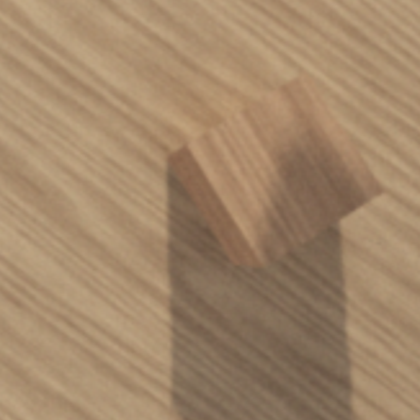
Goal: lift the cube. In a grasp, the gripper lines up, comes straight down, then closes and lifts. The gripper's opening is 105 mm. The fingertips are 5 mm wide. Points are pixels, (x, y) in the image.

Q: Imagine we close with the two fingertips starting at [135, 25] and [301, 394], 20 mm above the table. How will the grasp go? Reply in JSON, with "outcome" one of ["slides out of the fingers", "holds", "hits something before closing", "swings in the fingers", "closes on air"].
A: {"outcome": "holds"}
